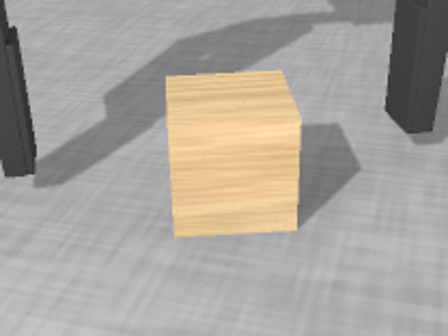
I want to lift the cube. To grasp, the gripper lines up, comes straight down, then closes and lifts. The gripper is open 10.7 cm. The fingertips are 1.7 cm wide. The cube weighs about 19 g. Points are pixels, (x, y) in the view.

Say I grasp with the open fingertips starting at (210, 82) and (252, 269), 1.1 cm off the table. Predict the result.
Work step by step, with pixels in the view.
Way in: clear.
The fingers overlap it by 2.1 cm from their tips.
Width at the pads: 3.1 cm
Once gripped, the pads press on it head-on.
Weight: about 19 g
Center of mass: (229, 151), 0.0 cm horizontally from the middle of where it's gripped
The pads can hold that.
Answer: It's held firmly, and lifts cleanly.
